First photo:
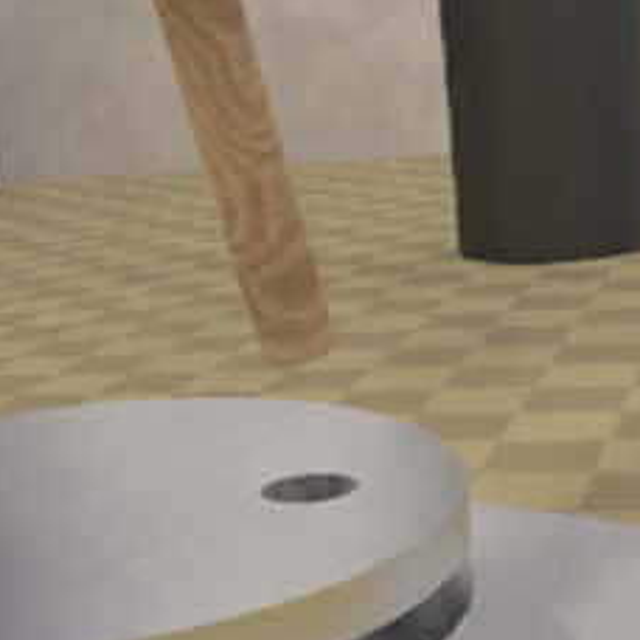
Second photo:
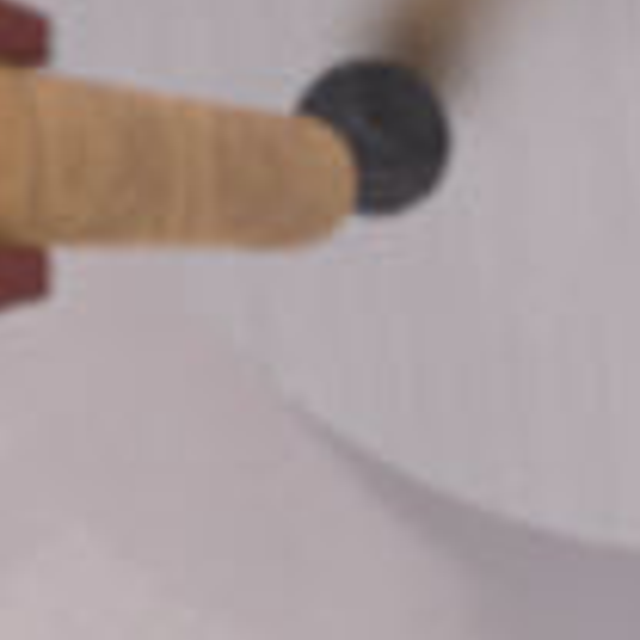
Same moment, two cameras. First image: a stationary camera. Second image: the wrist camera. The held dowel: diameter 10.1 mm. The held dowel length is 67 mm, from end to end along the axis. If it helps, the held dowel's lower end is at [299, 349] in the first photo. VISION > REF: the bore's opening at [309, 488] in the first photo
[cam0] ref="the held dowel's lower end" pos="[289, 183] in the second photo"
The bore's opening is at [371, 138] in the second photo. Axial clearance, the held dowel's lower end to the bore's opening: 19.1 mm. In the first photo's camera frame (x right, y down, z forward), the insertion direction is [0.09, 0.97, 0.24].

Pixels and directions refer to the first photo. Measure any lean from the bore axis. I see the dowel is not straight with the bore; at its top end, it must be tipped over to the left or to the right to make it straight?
It must be tipped to the right.
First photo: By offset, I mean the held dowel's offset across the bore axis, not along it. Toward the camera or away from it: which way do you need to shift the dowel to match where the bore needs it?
Away
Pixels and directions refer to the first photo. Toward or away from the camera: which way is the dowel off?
Toward the camera
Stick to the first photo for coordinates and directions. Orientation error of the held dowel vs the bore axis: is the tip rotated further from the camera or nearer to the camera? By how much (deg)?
Further, 12 degrees
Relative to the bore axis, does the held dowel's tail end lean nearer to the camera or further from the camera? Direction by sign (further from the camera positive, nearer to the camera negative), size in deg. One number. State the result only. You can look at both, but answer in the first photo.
-12
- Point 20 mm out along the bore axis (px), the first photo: [295, 340]
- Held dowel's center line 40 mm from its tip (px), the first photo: [212, 51]
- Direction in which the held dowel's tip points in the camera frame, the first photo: [0.27, 0.87, 0.41]
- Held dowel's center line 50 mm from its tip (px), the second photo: [45, 160]
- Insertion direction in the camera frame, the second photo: [0.16, -0.26, 0.95]
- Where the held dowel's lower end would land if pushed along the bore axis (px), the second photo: [352, 126]
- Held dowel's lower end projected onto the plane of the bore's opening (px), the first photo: [312, 491]
